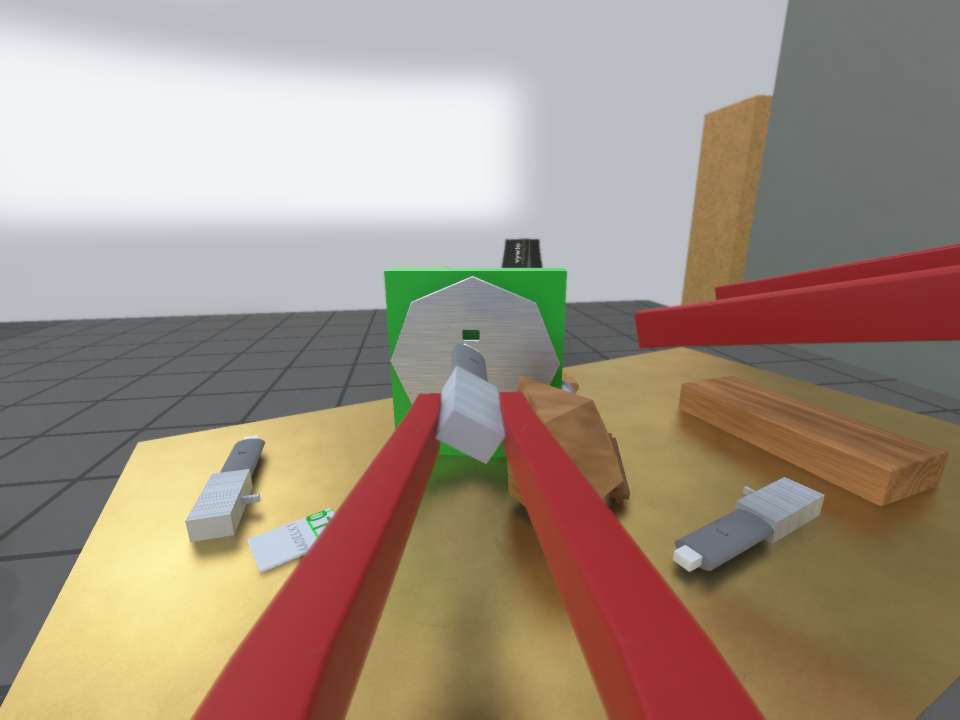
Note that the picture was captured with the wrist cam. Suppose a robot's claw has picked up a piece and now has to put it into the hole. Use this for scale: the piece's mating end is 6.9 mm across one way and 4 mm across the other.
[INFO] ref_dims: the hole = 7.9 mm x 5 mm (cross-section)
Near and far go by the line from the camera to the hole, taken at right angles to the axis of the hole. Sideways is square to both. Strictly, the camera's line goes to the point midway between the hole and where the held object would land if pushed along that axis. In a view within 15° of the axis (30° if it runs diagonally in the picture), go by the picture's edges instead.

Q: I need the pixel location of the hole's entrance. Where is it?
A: [470, 335]

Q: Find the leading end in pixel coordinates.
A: [469, 350]

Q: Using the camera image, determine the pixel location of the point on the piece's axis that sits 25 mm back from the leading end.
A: [469, 370]

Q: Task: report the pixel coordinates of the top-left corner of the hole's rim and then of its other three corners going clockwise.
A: [462, 330], [479, 330], [479, 340], [462, 340]

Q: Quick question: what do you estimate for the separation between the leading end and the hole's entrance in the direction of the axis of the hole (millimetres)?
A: 21

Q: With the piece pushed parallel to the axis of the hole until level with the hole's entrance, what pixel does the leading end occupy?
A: [474, 338]

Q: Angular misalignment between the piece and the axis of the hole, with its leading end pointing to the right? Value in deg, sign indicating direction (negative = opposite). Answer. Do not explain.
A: -7

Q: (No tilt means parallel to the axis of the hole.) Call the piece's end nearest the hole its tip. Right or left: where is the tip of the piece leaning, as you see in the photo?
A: left

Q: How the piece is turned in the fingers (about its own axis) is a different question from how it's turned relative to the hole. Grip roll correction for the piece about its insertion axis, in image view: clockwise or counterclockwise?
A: counterclockwise

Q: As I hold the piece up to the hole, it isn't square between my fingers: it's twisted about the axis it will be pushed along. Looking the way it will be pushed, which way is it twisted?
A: Clockwise

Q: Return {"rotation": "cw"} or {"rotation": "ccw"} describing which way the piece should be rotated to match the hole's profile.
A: {"rotation": "ccw"}

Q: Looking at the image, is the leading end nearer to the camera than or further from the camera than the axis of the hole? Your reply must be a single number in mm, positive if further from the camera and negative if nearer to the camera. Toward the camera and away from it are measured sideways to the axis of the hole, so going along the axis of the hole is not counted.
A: 1

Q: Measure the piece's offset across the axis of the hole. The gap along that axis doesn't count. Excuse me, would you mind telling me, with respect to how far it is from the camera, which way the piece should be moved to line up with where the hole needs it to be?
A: Nearer the camera
